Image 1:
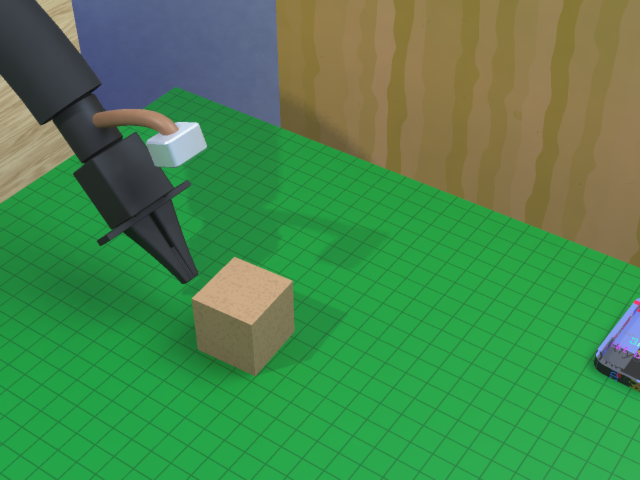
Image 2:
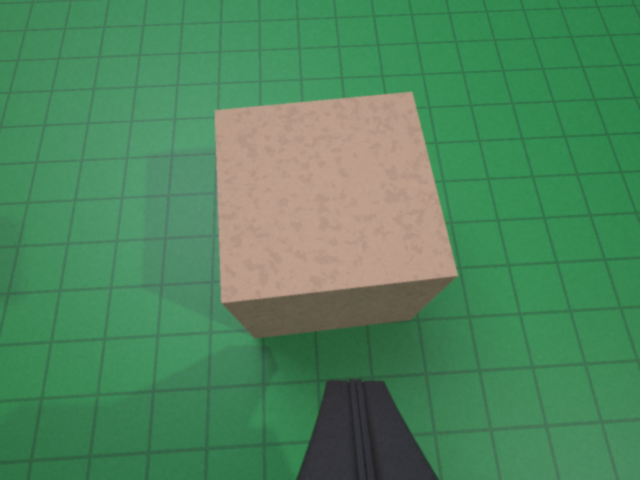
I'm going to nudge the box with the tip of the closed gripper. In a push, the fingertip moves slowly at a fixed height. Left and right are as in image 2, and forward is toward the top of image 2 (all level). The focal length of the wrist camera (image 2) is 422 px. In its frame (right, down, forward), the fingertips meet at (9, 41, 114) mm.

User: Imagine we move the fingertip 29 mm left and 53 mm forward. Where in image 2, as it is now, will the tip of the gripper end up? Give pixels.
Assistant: (259, 214)

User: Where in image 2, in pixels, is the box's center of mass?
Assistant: (325, 228)

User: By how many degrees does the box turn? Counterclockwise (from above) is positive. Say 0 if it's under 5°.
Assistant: -33

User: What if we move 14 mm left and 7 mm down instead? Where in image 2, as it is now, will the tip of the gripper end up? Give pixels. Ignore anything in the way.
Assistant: (303, 392)
